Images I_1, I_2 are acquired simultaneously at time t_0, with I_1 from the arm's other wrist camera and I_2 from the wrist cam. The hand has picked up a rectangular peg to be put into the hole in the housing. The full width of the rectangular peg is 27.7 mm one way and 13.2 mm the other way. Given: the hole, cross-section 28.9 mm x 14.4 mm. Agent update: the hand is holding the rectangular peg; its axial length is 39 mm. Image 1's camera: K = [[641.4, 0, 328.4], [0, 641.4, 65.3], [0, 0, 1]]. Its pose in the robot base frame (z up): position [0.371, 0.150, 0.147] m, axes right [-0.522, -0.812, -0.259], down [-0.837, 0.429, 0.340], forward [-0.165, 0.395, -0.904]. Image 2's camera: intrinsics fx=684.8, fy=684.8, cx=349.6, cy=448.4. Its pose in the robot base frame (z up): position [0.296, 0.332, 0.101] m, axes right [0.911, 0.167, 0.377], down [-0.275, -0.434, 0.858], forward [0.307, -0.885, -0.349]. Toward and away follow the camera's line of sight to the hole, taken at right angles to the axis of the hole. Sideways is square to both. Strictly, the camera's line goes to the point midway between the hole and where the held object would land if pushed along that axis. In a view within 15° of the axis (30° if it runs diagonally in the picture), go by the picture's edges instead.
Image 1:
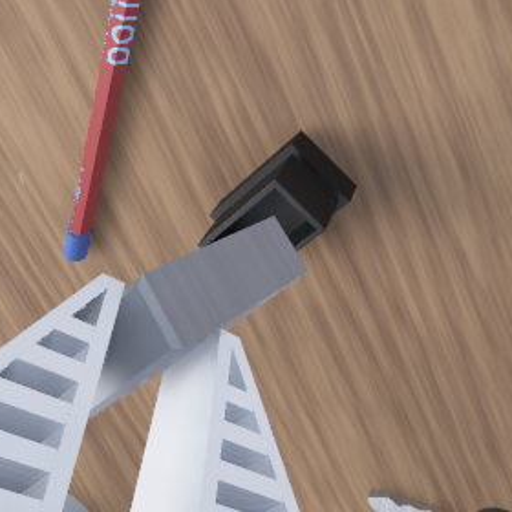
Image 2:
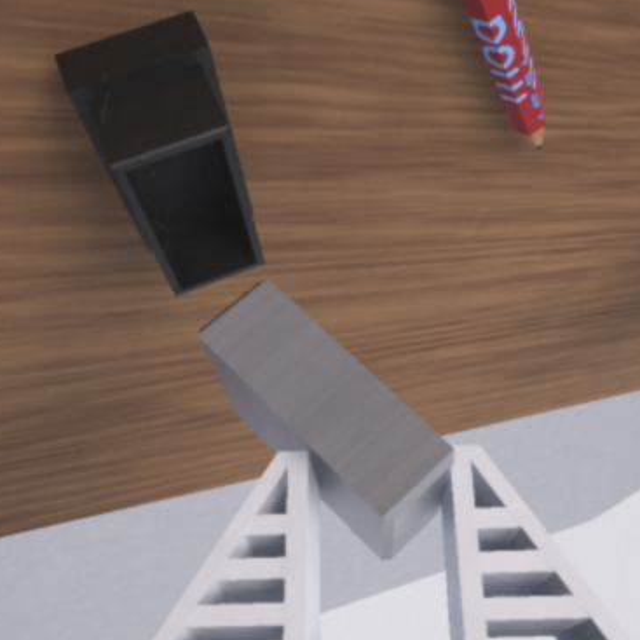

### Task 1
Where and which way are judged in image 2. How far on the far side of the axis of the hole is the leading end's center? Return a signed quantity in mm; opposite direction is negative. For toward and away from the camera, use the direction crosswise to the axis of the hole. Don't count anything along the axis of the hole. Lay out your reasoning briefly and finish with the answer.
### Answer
Image 2: leading end at (245, 348), hole at (199, 223)
Image 1: leading end at (252, 273), hole at (258, 238)
Let g be the gap along the axis, d the offset away from image 2's camera, and s the offset to the right in image 2
s ≈ -0.6 mm
In image 2 it looks 20.2 mm out along the axis: 0.75 g + 0.66 d = 20.2
In image 1 it looks 6.8 mm out along the axis: 0.66 g - 0.73 d - 0.2 s = 6.8
Solving: g = 19.5 mm, d = 8.5 mm
Answer: 8.5
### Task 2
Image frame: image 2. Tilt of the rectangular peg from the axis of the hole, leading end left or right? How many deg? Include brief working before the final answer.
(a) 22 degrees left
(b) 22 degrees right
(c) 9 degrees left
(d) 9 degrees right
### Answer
Leading end at (245, 348)
30 mm back along its center line: (375, 473)
If it were straight, that would be at (311, 512)
The difference has a component of 74.1 px right
At about 6.72 px/mm, that's 74.1 / 6.72 = 11.0 mm
Its rear end leans asin(11.0 / 30) = 22° that way, so its leading end points left
Answer: a
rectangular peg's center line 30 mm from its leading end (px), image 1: (151, 329)
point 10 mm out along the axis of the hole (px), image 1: (243, 263)
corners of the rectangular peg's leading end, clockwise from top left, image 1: (204, 279), (276, 221), (304, 267), (229, 322)
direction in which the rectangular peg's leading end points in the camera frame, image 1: [0.49, -0.04, 0.87]
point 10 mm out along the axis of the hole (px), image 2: (218, 270)
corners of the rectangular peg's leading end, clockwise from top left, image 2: (200, 329), (257, 282), (281, 363), (235, 402)
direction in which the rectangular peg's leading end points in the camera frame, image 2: [-0.69, -0.67, 0.28]
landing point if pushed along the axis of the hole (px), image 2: (208, 257)
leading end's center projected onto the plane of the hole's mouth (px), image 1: (281, 222)
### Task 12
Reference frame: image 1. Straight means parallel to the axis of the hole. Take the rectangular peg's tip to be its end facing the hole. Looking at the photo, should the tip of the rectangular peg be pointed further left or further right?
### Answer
It should be pointed further left.
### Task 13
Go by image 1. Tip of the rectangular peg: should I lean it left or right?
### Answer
Left.
